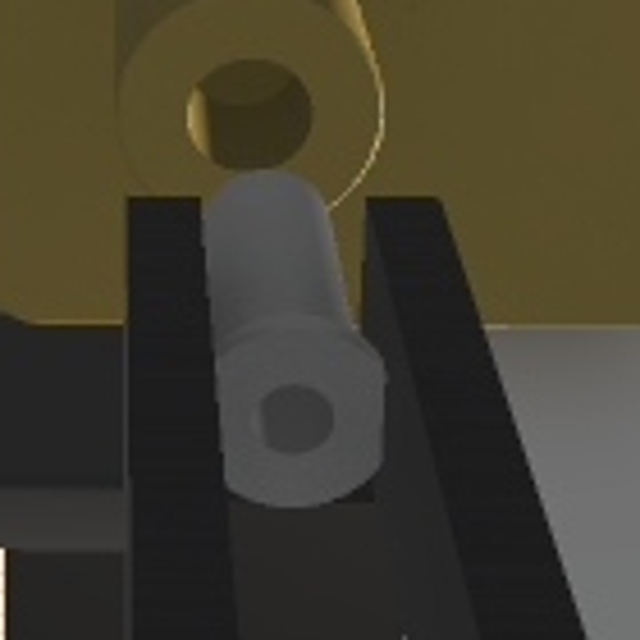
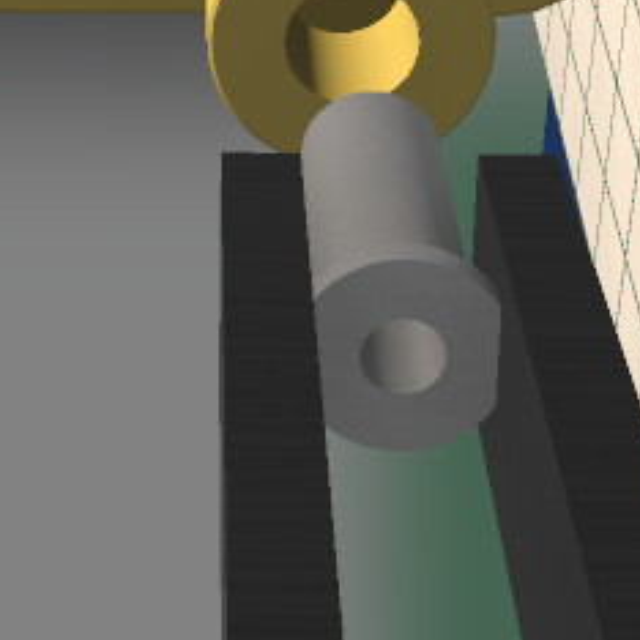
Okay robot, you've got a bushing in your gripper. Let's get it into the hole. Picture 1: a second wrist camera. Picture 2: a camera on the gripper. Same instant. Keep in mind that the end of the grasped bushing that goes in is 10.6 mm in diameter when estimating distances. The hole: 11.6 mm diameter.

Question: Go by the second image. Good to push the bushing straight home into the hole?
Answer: Yes. It's lined up and straight, so slide it straight in.

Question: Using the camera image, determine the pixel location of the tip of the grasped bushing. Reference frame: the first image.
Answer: (265, 227)

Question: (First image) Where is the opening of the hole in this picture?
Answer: (250, 116)

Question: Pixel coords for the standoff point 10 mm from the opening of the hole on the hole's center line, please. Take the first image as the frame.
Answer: (257, 166)

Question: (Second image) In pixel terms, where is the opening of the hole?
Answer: (351, 42)

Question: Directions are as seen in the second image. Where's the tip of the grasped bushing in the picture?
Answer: (370, 153)

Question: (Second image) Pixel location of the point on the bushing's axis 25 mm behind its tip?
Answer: (399, 338)

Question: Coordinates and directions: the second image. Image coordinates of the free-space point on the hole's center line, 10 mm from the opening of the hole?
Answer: (360, 95)

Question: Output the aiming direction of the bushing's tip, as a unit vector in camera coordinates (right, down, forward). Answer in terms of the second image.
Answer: [0.00, -0.31, 0.95]

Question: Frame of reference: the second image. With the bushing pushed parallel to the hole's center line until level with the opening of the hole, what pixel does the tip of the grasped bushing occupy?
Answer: (352, 39)

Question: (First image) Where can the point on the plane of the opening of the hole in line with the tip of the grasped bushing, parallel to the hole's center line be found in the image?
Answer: (249, 118)

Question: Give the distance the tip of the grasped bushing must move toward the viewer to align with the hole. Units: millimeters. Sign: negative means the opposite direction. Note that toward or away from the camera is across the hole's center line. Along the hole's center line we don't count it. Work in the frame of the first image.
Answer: +0.2
